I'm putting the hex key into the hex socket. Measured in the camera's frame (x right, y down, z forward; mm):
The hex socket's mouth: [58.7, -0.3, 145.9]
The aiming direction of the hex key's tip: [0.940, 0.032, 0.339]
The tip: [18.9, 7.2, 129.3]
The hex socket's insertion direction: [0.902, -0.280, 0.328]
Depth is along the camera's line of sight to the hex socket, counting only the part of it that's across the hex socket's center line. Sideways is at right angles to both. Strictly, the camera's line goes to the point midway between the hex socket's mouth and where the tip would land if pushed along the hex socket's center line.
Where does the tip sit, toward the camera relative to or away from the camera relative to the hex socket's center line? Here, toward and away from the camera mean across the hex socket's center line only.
Toward

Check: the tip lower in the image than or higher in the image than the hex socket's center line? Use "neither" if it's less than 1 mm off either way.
Higher

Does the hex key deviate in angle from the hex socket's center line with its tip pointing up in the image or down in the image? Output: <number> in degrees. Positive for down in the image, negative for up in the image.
18
